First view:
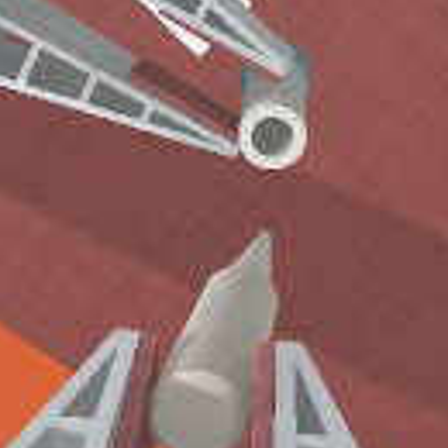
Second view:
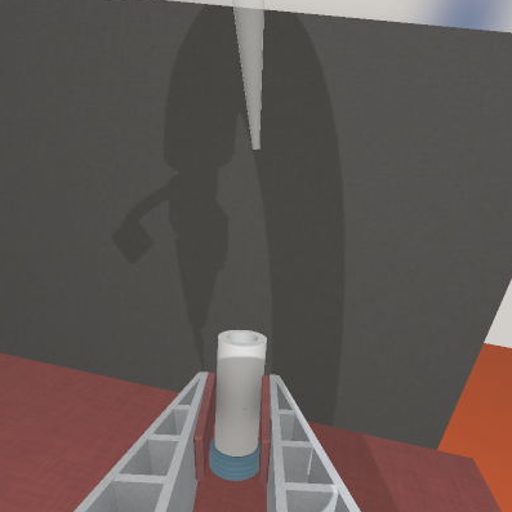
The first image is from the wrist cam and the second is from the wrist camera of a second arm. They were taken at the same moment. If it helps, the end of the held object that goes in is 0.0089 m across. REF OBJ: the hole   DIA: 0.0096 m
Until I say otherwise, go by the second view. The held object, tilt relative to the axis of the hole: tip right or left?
right
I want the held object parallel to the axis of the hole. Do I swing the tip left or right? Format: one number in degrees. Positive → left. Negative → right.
8
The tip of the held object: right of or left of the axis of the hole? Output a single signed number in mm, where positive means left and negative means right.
-0.5
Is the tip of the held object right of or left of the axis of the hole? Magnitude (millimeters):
right, 0.5 mm
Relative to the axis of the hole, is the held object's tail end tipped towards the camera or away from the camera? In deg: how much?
towards, 9 degrees
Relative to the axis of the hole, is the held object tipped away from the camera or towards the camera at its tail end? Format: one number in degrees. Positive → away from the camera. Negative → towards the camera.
-9
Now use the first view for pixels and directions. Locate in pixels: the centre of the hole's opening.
(272, 137)
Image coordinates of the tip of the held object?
(265, 236)
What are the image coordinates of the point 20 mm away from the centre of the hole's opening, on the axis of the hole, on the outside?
(270, 170)
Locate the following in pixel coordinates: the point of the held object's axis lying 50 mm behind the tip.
(231, 324)
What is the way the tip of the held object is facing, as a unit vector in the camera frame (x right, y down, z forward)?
[0.14, -0.35, 0.93]
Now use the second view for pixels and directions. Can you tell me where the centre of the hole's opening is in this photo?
(242, 337)
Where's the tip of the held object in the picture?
(256, 149)
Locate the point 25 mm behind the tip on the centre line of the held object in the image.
(249, 19)
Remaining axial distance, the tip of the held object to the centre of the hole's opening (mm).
51.4 mm
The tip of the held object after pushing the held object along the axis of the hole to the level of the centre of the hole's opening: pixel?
(244, 338)
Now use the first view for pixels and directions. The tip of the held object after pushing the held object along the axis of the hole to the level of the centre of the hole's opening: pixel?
(270, 138)
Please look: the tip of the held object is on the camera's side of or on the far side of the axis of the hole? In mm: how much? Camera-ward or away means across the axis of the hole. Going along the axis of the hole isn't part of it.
far side, 0.3 mm
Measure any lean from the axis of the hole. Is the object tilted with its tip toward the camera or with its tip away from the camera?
It's tilted 11° with its tip away from the camera.
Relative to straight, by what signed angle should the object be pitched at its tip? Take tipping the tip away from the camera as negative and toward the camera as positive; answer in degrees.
+11°
